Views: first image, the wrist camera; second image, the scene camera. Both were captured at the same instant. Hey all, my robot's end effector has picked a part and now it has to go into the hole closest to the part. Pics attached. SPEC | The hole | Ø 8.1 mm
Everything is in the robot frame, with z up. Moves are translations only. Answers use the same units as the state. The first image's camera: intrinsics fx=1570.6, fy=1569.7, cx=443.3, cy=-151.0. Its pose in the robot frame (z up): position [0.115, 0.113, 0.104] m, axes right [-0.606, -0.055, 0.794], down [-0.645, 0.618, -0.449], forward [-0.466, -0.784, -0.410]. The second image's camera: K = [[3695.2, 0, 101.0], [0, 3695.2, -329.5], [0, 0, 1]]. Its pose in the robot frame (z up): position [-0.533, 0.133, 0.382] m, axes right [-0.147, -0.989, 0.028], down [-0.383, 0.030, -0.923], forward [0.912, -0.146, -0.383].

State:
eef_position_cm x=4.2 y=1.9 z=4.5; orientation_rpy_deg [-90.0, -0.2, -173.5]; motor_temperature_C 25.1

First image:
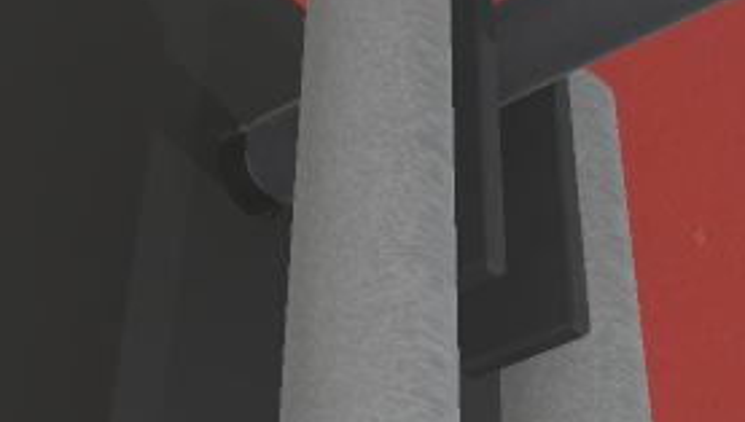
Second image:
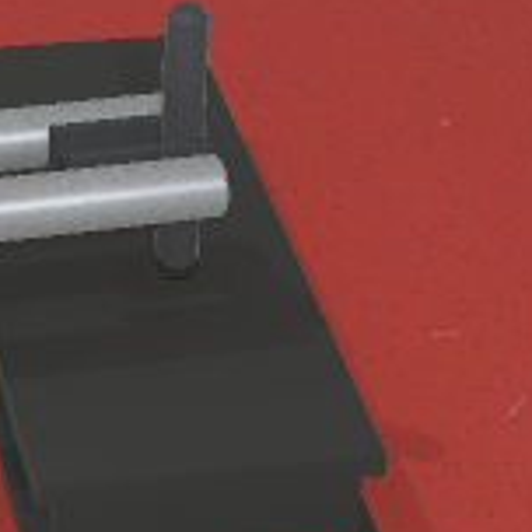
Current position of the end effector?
x=4.2 y=1.9 z=4.5
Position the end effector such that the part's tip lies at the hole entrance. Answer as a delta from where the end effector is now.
x=0.0 y=0.0 z=-0.1
